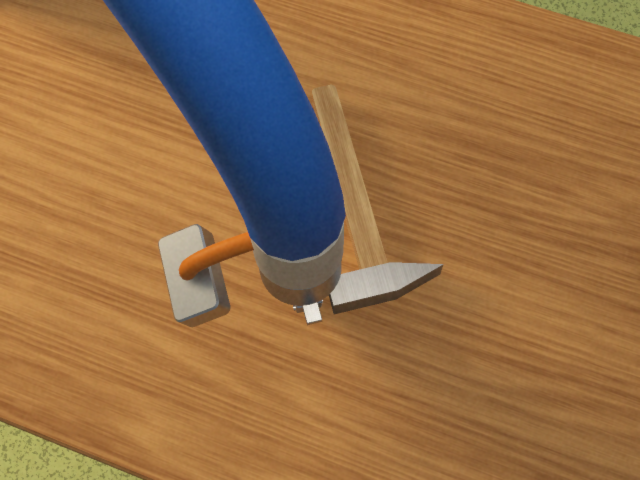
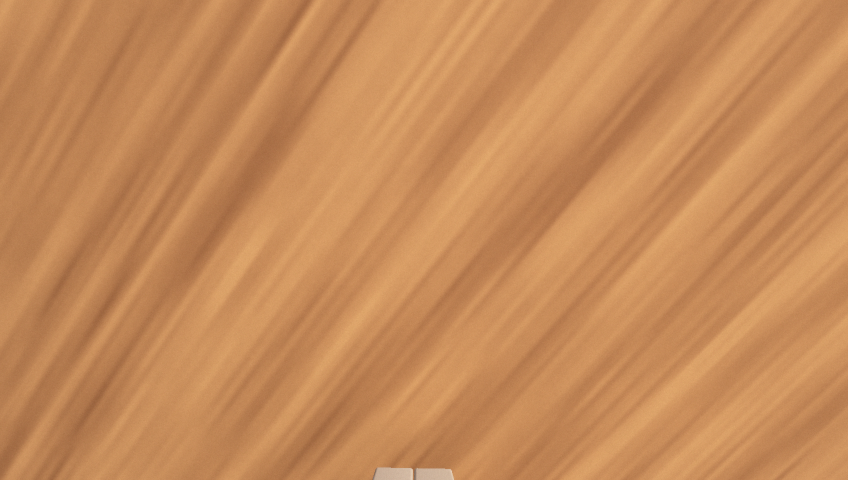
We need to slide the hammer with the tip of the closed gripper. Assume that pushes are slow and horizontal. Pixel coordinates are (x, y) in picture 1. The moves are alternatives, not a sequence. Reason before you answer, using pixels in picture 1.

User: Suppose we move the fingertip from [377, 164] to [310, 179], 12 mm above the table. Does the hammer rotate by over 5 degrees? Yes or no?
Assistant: Center of mass: [372, 273]
Looking along the push, its line passes 100 mm right of the center of mass.
Pushing on the right turns it counterclockwise.
Answer: Yes

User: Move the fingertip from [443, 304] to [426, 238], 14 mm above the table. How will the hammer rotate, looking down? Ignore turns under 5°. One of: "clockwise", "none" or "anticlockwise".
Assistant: Center of mass: [372, 273]
Looking along the push, its line passes 53 mm right of the center of mass.
Pushing on the right turns it counterclockwise.
Answer: anticlockwise

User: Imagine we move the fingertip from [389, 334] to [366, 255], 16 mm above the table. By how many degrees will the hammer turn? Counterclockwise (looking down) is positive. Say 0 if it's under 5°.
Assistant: Center of mass: [372, 273]
Looking along the push, its line passes 1 mm left of the center of mass.
That leaves almost no lever to turn it.
Answer: 0
